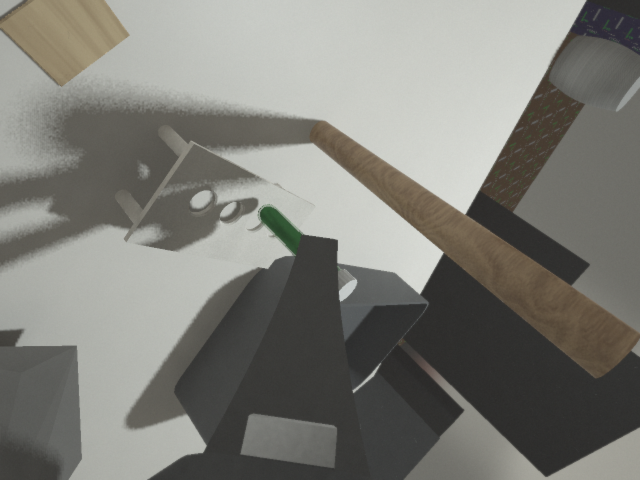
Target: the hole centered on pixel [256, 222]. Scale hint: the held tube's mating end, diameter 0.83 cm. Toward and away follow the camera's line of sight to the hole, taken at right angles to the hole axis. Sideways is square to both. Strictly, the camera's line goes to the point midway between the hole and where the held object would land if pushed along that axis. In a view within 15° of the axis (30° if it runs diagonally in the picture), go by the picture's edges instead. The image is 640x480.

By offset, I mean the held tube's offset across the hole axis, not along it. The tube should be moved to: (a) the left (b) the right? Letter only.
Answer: a

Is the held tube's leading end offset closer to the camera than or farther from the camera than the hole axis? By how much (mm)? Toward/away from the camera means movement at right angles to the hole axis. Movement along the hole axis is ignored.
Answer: closer, 8.1 mm

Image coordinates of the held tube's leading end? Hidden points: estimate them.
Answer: (262,208)

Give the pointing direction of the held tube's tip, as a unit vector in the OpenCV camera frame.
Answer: [-0.65, -0.61, 0.46]

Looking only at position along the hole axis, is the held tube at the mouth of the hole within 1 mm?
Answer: no

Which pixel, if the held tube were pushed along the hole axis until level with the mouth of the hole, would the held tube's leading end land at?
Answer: (257,204)
